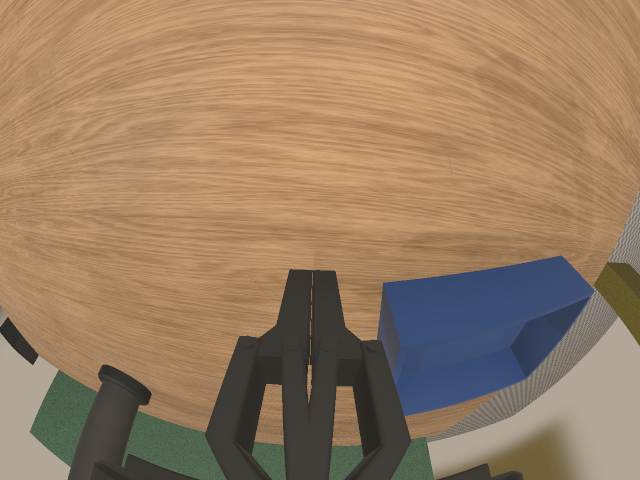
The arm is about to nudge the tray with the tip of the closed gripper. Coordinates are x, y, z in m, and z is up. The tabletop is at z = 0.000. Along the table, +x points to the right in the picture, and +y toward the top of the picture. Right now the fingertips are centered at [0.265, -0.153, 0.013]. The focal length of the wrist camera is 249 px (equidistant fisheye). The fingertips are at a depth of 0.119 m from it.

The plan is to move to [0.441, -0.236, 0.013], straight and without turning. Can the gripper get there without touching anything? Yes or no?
No

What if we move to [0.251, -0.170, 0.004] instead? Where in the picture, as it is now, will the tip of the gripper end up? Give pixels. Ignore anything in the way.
[288, 298]

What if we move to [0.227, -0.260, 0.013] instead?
[268, 381]
